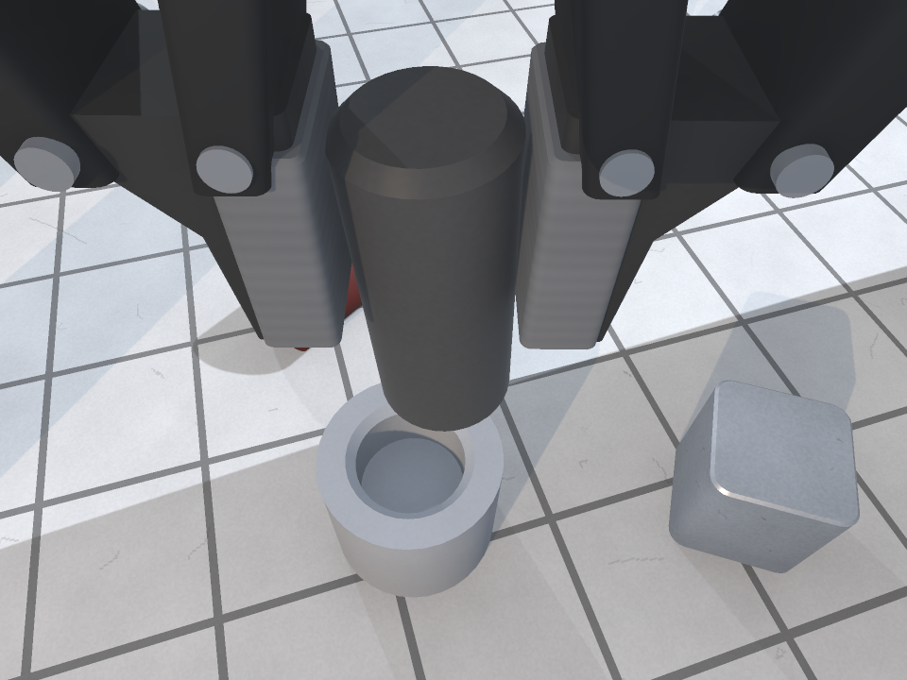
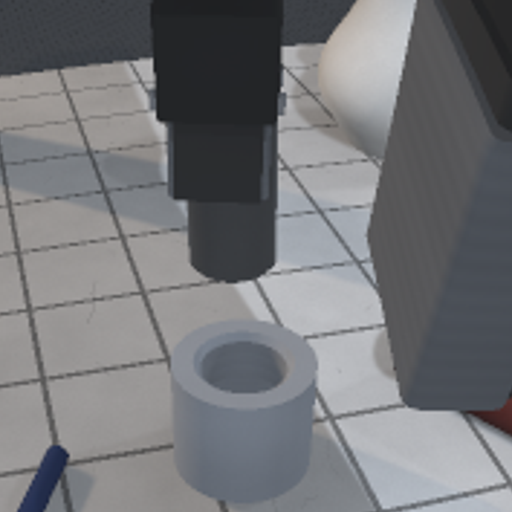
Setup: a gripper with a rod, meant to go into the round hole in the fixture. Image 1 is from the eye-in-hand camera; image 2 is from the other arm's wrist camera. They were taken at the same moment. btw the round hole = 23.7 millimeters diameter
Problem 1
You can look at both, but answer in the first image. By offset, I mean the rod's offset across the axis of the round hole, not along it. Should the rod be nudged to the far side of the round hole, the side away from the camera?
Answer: Yes

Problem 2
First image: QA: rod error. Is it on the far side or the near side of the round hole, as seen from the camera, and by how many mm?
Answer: Near side, 4 mm

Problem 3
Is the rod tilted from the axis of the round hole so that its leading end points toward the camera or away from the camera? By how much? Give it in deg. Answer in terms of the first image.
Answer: away, 1°

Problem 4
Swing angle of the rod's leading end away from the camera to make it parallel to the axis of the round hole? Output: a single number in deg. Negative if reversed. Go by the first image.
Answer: -1
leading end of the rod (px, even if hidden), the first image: (445, 380)
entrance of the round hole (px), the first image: (410, 456)
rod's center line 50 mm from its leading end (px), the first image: (424, 126)
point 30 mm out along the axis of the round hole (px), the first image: (403, 379)
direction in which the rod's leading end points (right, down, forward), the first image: [0.04, 0.59, 0.81]
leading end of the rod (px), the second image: (232, 265)
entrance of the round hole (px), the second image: (244, 361)
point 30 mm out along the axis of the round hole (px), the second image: (245, 266)
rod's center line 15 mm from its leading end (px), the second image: (232, 209)
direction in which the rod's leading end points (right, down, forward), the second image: [0.06, 0.81, 0.58]
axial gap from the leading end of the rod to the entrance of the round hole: 0.035 m
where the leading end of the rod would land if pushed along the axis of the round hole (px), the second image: (231, 378)
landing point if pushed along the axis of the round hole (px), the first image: (444, 470)
